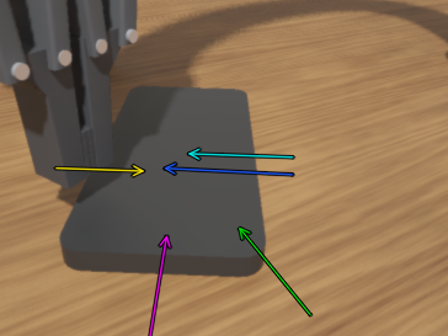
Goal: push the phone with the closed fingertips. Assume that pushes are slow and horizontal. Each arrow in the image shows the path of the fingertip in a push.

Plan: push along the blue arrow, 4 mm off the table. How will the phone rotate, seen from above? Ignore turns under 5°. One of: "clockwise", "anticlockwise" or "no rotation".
clockwise
